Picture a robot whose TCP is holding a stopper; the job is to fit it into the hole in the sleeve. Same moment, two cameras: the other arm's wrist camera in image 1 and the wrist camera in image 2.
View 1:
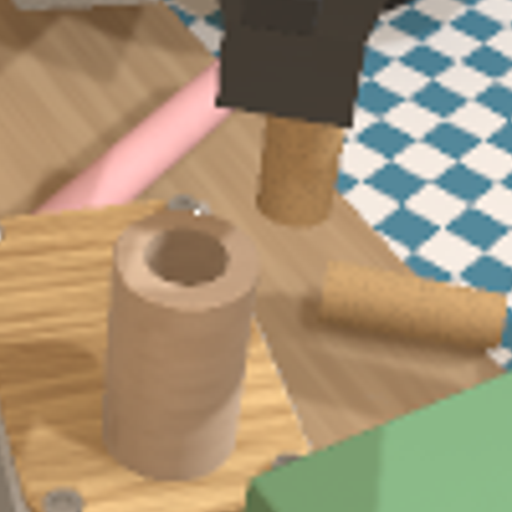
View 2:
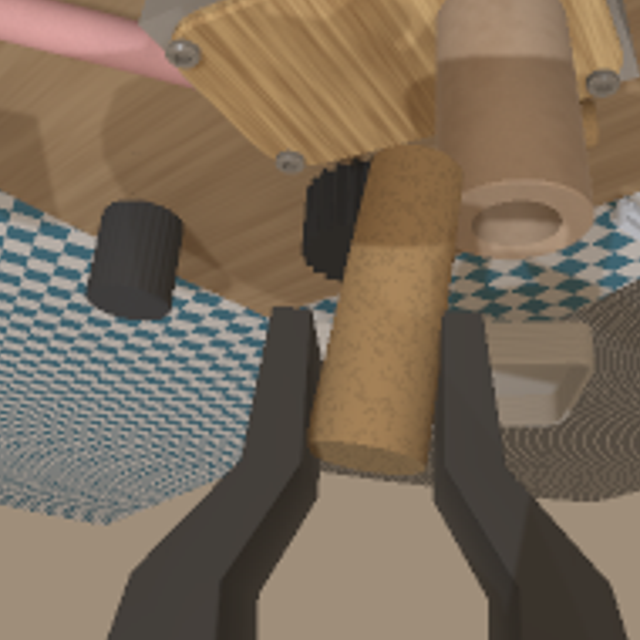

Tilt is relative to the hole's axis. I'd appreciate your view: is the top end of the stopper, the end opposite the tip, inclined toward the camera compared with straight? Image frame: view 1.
No

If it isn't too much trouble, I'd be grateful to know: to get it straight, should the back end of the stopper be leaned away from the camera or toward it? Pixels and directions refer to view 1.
Toward

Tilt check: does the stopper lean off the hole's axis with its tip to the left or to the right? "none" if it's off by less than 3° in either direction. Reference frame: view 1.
none

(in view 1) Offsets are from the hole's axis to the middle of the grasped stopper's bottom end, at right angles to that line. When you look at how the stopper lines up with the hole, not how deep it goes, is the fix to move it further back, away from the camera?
No

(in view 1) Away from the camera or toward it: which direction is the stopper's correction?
Toward the camera.
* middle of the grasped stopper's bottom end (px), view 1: (293, 207)
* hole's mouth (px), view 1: (186, 256)
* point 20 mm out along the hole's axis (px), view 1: (196, 158)
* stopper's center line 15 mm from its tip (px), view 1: (305, 127)
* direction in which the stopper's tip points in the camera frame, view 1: [-0.10, 0.82, 0.57]
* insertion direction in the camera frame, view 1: [-0.08, 0.73, 0.68]
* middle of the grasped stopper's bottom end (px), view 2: (417, 172)
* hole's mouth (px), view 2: (516, 224)
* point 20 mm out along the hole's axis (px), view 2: (524, 350)
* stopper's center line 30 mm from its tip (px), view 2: (377, 388)
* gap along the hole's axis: 0.10 cm
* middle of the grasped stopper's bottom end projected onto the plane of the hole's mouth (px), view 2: (417, 165)
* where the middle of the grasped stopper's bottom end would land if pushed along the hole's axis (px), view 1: (292, 212)

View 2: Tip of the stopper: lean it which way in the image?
Left
